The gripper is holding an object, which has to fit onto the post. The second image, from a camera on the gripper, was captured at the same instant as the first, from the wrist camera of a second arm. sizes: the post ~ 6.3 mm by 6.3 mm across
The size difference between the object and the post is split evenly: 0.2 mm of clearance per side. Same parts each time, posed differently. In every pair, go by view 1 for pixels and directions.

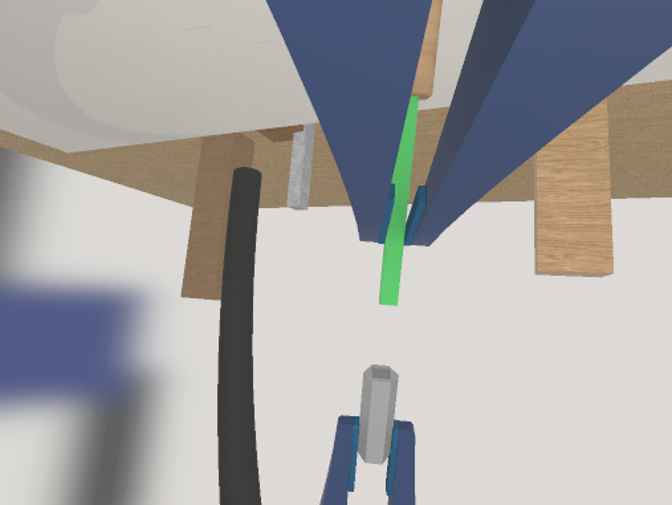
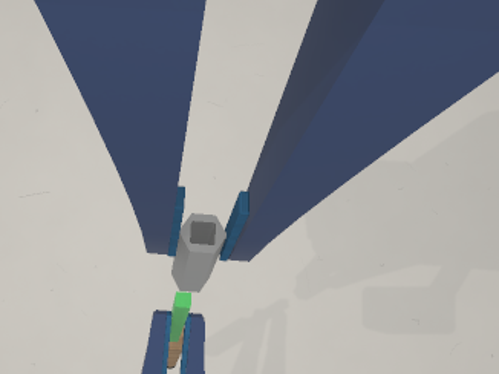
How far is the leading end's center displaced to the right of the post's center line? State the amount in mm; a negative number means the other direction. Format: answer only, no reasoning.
0
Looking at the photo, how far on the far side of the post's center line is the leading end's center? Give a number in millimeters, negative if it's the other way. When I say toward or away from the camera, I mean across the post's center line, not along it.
0

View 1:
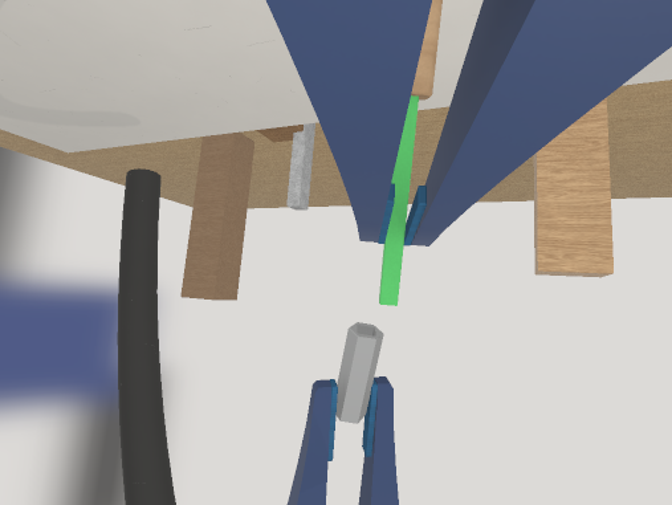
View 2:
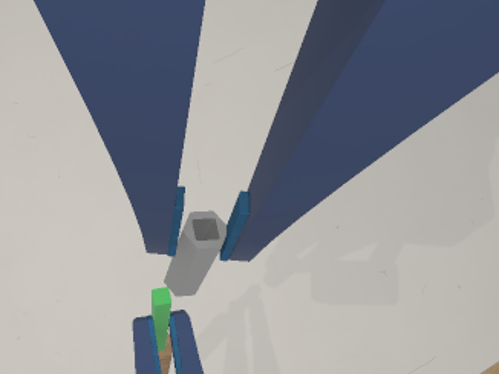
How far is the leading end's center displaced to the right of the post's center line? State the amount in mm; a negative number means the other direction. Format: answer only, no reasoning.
-7

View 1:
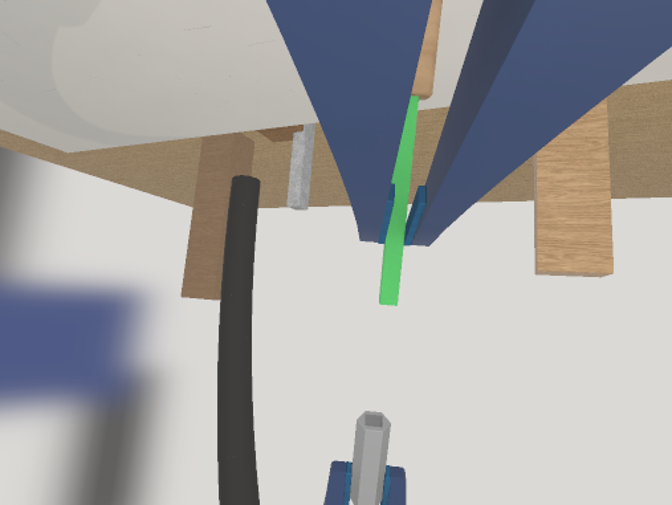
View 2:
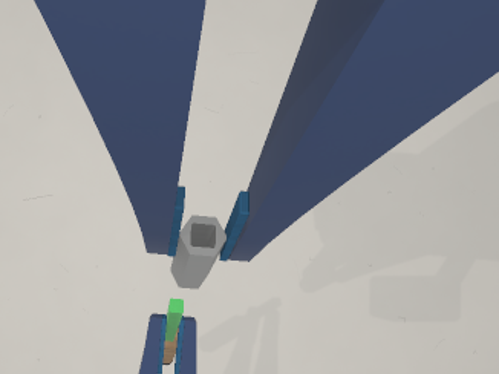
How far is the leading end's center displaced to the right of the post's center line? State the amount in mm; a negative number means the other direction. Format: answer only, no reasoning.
-1
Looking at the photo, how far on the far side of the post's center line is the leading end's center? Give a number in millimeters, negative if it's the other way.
-1
